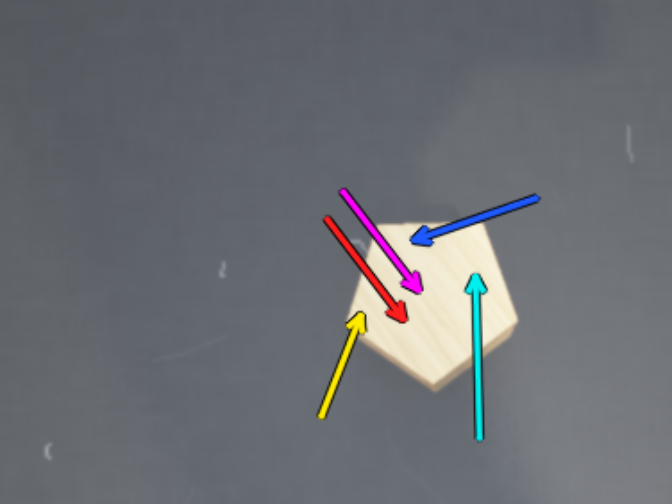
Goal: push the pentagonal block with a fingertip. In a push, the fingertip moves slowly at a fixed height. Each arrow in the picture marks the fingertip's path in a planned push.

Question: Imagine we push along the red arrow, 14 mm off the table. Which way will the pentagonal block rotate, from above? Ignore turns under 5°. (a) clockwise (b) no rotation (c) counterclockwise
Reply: c

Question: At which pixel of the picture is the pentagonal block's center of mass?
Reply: (432, 305)

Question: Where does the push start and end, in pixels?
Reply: From (327, 219) to (403, 319)
